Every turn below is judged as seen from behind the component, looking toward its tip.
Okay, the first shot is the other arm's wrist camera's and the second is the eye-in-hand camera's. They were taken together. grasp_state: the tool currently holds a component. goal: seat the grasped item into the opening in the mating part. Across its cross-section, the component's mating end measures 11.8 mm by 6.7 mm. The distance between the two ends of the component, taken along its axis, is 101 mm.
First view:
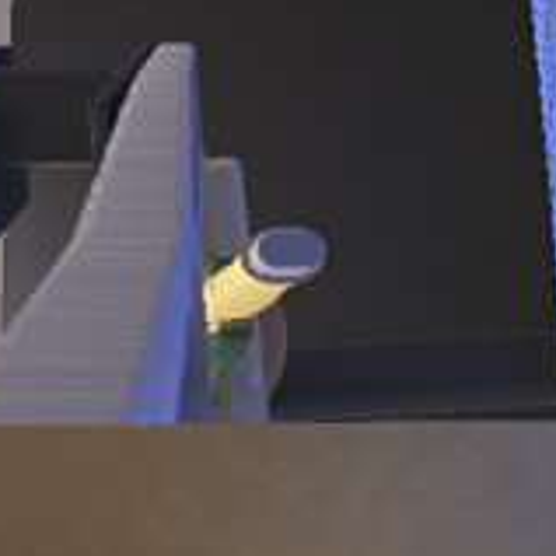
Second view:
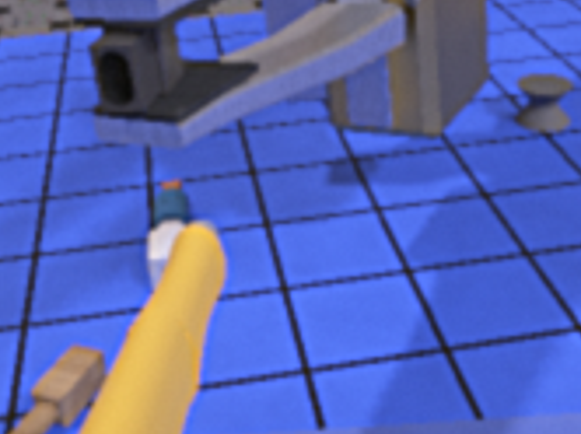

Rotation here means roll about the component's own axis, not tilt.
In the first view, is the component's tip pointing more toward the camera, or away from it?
toward
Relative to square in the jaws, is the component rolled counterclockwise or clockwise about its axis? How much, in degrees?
counterclockwise, 6°
